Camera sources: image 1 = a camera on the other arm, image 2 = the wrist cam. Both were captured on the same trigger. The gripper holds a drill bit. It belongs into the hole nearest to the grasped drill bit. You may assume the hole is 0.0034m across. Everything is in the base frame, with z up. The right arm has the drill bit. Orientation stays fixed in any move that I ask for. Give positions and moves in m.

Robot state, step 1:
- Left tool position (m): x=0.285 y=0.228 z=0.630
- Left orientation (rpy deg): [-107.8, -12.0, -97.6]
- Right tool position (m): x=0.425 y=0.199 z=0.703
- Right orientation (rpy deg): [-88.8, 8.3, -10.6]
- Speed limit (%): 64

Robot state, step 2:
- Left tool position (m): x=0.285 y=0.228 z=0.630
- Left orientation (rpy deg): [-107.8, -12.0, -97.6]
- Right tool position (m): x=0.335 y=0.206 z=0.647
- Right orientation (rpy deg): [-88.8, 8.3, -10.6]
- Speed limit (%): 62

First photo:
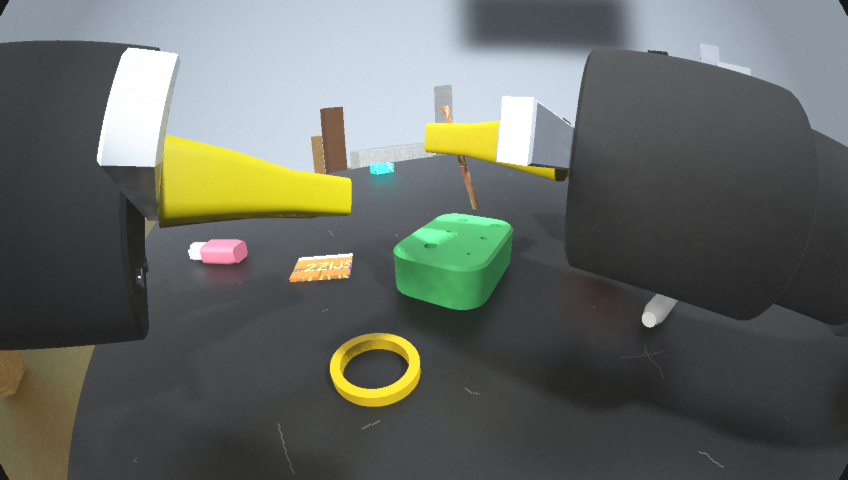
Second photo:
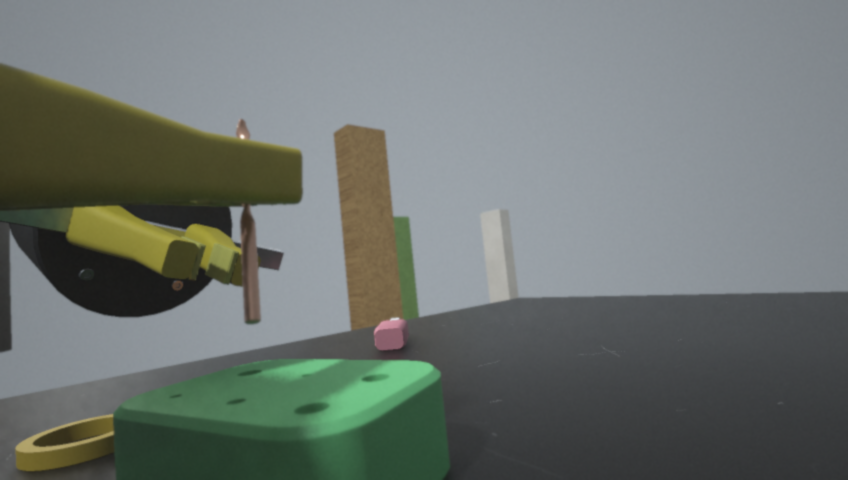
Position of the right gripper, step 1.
x=0.425 y=0.199 z=0.703
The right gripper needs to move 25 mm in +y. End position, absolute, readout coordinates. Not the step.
x=0.335 y=0.231 z=0.647
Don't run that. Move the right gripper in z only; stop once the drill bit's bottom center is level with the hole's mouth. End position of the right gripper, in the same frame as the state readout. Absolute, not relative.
x=0.335 y=0.206 z=0.633
